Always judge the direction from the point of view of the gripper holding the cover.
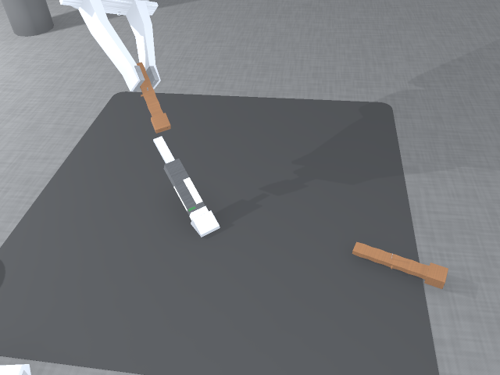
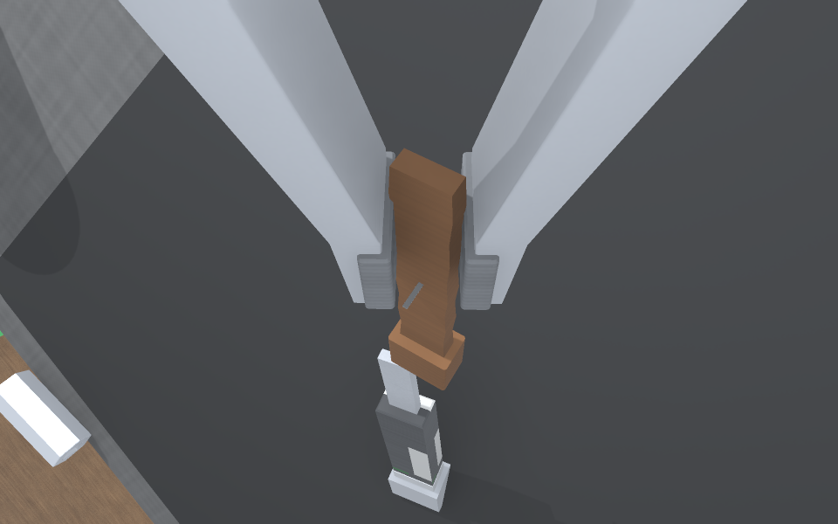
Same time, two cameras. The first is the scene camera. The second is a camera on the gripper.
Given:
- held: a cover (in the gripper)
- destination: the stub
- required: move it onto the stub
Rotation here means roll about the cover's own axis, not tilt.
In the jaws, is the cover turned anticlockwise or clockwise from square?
clockwise
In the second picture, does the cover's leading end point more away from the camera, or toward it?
away
